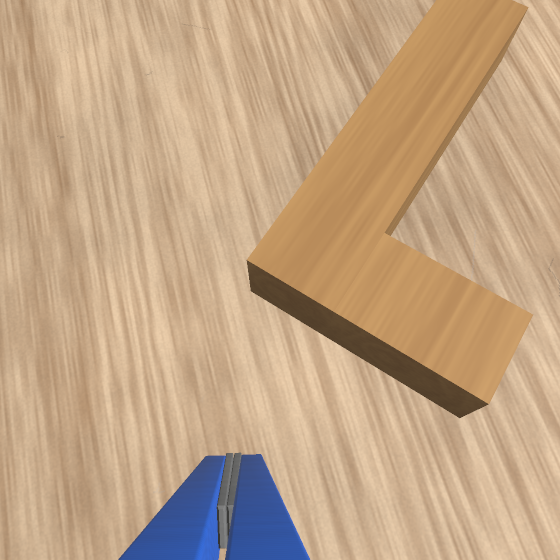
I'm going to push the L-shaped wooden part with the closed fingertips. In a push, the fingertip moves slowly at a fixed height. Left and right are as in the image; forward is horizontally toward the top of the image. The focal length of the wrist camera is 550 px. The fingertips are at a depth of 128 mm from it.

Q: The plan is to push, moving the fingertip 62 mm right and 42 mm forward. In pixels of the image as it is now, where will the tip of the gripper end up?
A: [476, 301]

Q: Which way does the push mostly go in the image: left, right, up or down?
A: right

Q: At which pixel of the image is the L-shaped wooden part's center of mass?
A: [401, 185]

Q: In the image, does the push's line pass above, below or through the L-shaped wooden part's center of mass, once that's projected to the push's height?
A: Below it

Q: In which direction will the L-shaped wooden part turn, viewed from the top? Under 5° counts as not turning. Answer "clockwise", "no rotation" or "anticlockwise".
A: anticlockwise
